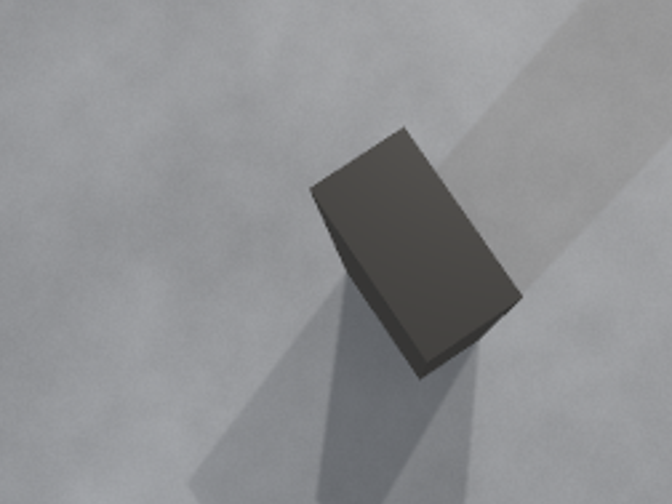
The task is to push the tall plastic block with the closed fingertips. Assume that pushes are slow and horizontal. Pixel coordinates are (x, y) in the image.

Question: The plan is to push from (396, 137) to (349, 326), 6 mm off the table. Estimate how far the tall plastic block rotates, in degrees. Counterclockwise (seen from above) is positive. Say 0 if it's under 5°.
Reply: 34
